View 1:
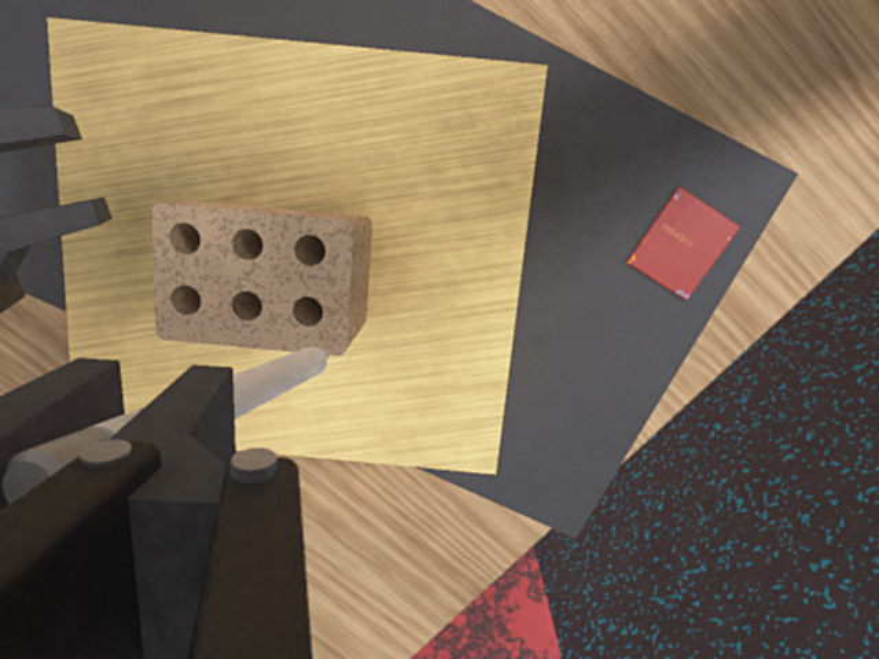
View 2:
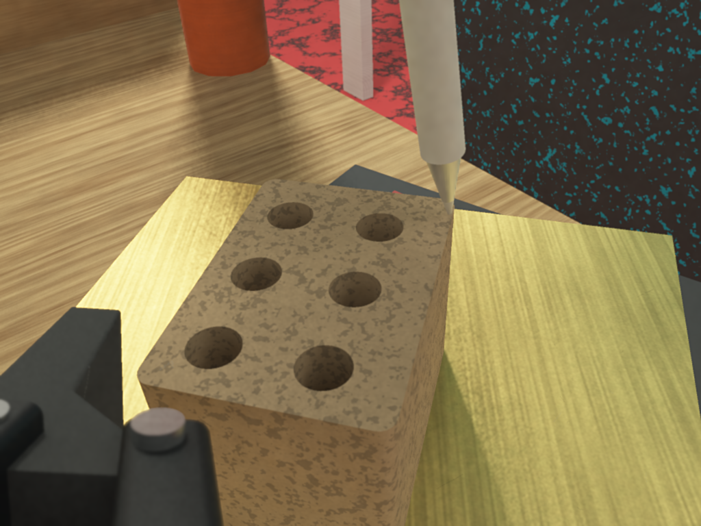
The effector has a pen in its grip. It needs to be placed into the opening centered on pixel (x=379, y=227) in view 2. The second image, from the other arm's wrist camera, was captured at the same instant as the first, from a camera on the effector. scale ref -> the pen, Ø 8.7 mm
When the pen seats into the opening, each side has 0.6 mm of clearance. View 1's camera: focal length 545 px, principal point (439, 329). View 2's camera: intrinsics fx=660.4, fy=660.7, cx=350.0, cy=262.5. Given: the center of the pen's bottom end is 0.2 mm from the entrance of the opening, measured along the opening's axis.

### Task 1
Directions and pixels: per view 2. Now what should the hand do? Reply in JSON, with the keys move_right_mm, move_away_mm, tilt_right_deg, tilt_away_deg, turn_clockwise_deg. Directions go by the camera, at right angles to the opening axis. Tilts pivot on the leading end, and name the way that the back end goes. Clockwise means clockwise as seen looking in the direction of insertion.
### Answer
{"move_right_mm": -14.3, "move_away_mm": -5.0, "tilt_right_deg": 8, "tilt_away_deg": 5, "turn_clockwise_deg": 0}
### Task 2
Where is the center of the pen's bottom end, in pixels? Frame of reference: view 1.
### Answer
(329, 353)
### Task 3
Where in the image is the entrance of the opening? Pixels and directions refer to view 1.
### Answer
(307, 311)
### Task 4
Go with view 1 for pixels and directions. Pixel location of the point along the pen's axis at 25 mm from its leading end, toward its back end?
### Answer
(301, 366)
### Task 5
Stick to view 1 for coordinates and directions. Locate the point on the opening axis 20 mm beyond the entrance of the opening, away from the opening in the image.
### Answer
(289, 325)
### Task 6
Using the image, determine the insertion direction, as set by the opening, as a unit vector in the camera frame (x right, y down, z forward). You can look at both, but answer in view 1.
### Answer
[0.02, -0.23, 0.97]
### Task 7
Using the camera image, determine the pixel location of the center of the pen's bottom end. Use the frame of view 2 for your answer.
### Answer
(449, 213)
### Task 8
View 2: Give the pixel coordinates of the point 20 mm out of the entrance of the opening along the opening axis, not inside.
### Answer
(378, 140)
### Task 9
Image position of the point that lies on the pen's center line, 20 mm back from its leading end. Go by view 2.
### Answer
(440, 132)
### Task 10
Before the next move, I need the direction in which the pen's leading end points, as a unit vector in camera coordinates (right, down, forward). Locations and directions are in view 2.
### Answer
[0.18, 0.71, 0.68]
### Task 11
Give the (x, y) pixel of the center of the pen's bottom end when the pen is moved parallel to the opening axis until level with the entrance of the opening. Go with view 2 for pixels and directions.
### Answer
(449, 214)
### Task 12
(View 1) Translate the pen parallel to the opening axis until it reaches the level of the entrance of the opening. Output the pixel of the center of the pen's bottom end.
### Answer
(329, 353)
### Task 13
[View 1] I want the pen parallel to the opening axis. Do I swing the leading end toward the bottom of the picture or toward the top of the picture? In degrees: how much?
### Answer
Up, 8°
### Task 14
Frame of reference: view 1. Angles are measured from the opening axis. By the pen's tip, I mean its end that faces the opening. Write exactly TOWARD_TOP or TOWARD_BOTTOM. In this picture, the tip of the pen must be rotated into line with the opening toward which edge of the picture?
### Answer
TOWARD_TOP
